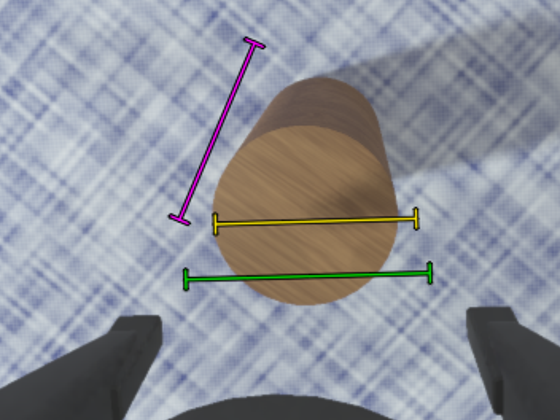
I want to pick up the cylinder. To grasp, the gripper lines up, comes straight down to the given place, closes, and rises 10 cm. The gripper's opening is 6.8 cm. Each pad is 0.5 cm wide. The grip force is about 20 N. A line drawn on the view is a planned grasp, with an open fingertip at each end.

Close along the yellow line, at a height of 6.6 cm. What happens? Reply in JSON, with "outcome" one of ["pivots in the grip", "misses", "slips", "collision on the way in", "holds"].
{"outcome": "holds"}
